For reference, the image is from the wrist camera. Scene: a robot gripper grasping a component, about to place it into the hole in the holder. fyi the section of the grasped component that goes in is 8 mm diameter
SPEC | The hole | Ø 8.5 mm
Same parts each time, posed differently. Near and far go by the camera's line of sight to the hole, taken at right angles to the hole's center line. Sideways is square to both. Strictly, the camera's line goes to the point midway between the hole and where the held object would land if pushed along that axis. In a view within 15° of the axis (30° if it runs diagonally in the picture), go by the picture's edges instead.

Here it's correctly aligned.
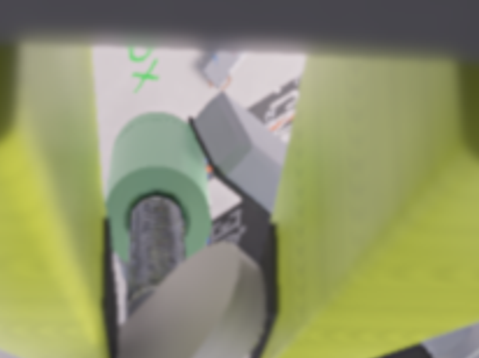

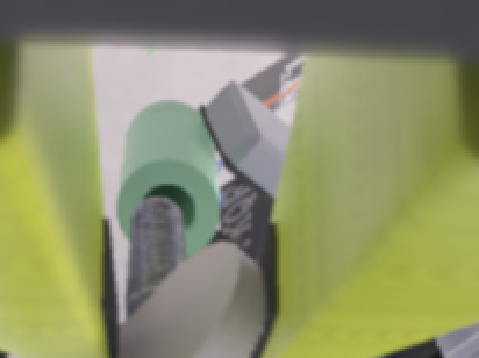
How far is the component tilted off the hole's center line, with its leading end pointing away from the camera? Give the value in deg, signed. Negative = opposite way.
3
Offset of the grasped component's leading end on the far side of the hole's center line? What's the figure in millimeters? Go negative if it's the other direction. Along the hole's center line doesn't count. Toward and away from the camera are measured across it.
-1
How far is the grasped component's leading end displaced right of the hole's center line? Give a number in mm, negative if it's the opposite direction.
-2
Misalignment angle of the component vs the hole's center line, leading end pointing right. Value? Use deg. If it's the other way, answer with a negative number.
-1
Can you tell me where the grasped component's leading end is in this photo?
[157, 222]
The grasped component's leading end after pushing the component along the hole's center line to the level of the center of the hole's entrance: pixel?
[158, 203]

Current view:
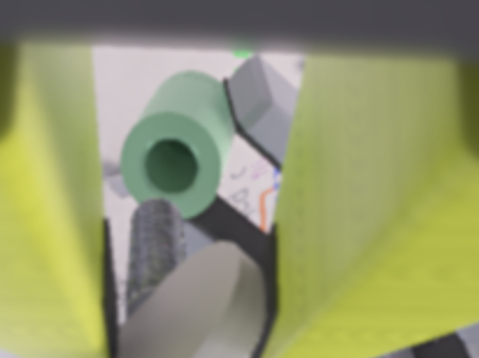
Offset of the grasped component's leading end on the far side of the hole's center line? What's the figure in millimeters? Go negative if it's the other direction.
4
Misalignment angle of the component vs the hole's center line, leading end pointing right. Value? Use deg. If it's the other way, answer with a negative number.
-9
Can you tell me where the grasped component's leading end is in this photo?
[157, 222]
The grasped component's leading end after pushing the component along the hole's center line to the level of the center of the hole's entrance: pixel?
[169, 193]

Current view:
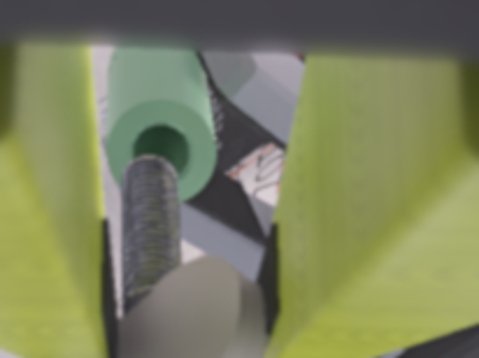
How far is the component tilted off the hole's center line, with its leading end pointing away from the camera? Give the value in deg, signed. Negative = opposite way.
-2
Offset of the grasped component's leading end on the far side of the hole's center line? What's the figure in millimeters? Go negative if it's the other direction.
0
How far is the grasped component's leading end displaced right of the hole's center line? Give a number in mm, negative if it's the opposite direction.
-2
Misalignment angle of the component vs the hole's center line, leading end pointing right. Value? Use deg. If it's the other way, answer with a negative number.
1
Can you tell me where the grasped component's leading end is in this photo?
[149, 180]
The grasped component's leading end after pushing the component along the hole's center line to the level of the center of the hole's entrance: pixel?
[148, 153]

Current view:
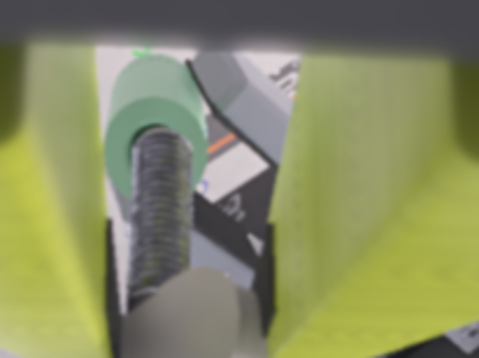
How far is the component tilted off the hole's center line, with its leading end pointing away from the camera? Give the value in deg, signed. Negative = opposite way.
-21
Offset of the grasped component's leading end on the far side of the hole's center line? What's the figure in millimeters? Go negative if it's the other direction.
-5
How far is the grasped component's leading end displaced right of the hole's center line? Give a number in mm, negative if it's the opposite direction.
1
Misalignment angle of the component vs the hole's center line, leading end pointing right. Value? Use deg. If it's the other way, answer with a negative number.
1
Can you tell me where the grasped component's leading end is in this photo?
[163, 151]
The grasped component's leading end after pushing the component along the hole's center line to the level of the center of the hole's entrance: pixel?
[163, 119]

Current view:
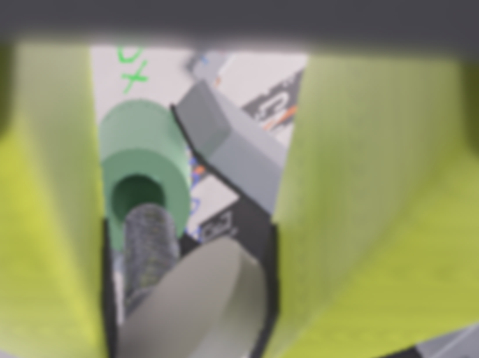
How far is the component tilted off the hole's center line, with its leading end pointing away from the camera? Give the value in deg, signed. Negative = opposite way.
2
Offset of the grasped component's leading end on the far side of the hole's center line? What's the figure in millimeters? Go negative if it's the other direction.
2
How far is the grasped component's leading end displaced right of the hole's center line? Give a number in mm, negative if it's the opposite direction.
2
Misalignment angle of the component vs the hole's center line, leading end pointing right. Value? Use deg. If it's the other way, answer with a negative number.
-1
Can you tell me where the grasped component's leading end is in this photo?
[149, 230]
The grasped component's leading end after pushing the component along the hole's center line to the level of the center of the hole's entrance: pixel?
[149, 218]
